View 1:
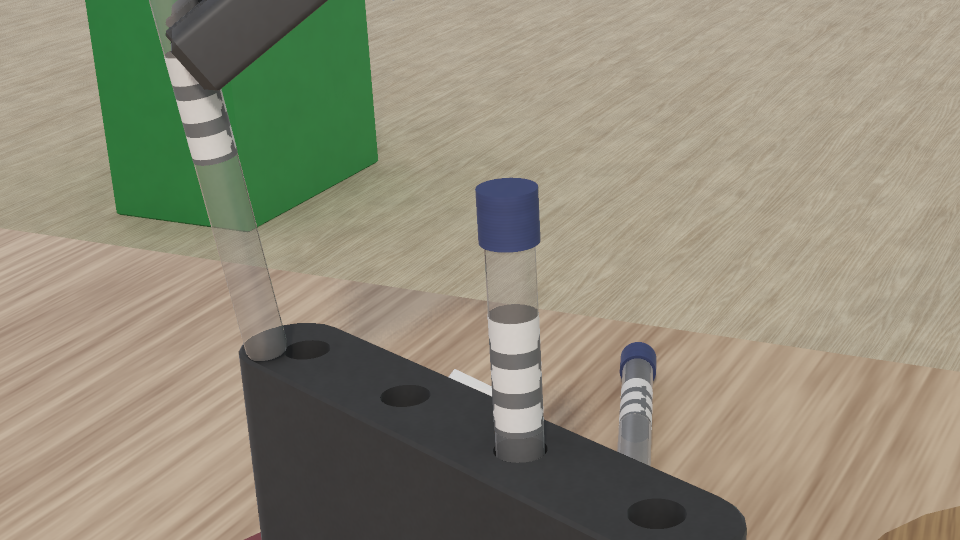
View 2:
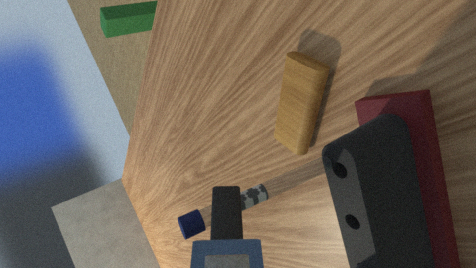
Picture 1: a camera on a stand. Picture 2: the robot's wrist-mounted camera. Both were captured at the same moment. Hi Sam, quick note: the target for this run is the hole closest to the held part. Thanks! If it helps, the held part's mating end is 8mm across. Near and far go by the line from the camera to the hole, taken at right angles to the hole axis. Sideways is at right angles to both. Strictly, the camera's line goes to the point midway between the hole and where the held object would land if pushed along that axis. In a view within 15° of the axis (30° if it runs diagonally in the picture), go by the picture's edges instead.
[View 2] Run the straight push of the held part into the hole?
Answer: No. Tilt the held part's back end 6° toward the bottom of the picture and 5° toward the viewer, pivoting on its tip. Move the held part 6.4 mm toward the bottom of the picture and 3.8 mm toward the viewer. Then slide it straight in.
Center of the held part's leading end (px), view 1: (267, 351)
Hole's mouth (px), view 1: (307, 349)
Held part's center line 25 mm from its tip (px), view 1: (235, 232)
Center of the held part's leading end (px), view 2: (327, 163)
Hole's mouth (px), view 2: (339, 170)
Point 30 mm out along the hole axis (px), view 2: (298, 196)
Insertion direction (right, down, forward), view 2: [0.80, -0.34, 0.49]
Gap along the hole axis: 0.6 mm
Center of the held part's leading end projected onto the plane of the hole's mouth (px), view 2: (328, 162)
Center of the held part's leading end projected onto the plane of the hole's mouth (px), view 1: (268, 354)
